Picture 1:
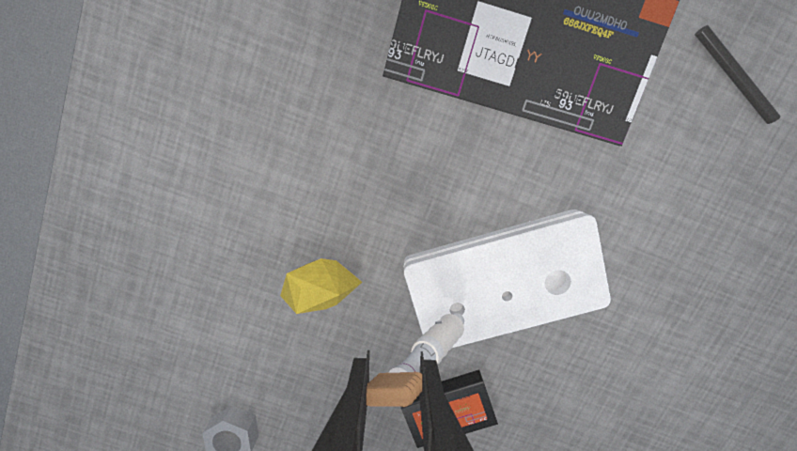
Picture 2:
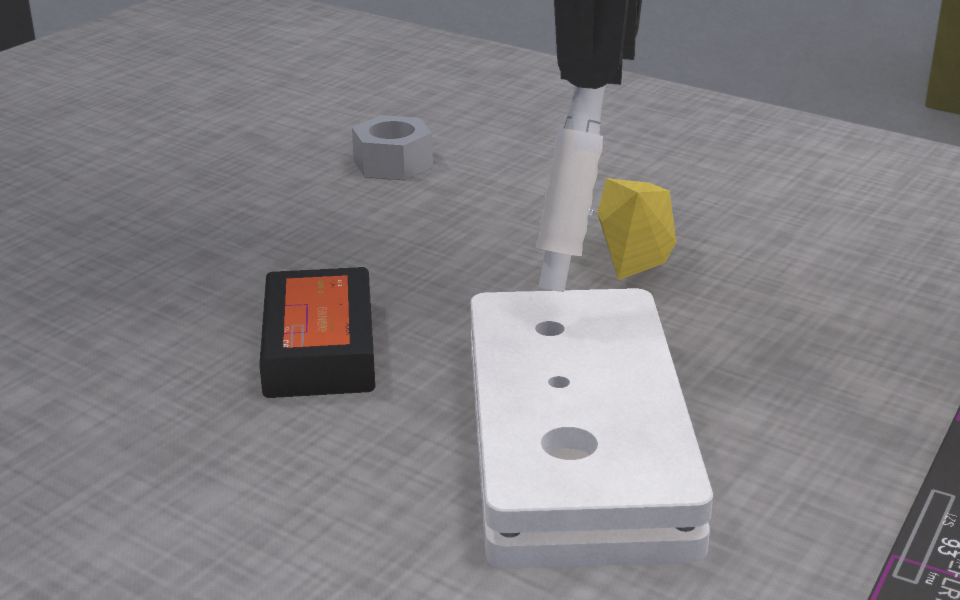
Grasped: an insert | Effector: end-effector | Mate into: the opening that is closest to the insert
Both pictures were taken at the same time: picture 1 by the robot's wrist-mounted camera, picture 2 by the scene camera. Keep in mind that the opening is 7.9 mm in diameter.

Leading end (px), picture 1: (457, 319)
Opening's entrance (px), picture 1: (457, 309)
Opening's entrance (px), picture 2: (549, 328)
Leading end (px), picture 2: (551, 289)
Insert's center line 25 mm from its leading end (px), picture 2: (569, 196)
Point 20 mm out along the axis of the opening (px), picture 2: (551, 262)
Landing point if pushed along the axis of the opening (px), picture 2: (550, 325)
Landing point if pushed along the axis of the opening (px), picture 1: (454, 309)

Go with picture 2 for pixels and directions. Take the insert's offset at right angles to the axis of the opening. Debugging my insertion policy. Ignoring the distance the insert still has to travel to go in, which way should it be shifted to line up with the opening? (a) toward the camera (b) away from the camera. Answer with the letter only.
a

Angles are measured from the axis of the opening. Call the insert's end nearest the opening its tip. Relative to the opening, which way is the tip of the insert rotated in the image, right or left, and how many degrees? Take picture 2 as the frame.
Left, 9 degrees

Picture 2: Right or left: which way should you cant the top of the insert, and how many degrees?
Left, 9 degrees

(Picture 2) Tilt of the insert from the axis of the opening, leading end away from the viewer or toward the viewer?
Toward

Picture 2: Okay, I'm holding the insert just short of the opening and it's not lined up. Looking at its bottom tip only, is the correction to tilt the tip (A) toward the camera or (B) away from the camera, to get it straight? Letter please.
B

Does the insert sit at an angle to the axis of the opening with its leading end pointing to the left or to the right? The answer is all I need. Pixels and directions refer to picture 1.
Right

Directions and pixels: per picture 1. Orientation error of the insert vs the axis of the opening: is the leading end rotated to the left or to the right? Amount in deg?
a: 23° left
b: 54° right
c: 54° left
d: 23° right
d
